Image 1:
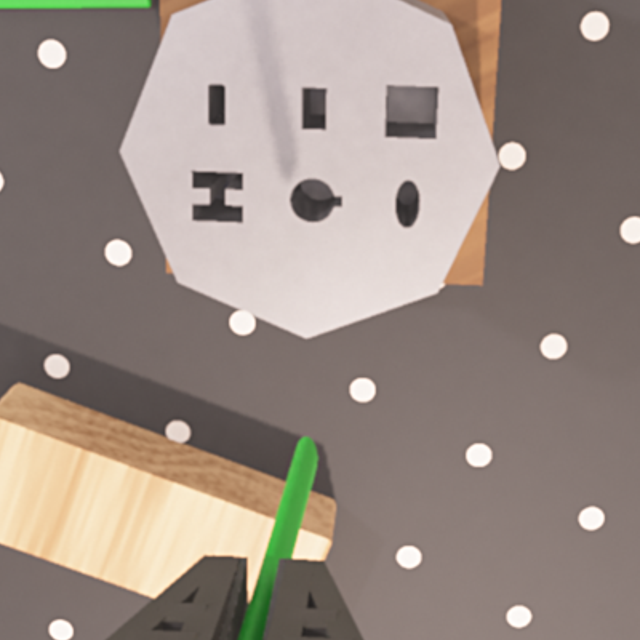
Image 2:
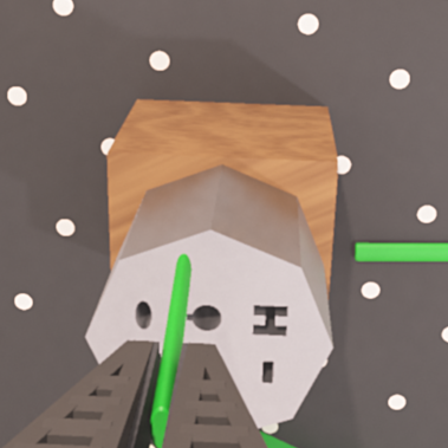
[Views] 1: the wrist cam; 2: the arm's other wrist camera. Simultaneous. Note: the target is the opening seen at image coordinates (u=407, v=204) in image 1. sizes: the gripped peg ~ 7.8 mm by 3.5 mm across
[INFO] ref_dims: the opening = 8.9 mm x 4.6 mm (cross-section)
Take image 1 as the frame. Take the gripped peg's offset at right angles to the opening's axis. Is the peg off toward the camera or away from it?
away
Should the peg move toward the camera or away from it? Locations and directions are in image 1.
toward
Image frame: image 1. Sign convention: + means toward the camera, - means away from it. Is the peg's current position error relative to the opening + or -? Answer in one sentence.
The error is -.
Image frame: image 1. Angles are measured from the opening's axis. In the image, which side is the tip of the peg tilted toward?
Right
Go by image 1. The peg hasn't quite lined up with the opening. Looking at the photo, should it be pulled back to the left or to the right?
It should be pulled back to the right.
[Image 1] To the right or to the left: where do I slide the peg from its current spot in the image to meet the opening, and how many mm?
To the right, 11.7 mm
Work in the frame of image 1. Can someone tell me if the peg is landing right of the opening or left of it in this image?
It's landing left of it.
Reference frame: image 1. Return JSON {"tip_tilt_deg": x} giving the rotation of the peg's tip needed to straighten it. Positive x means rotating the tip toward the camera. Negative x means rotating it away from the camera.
{"tip_tilt_deg": -2}
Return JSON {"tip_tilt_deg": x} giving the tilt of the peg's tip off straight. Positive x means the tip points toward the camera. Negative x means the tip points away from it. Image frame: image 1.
{"tip_tilt_deg": 2}
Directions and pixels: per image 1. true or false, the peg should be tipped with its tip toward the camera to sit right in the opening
false
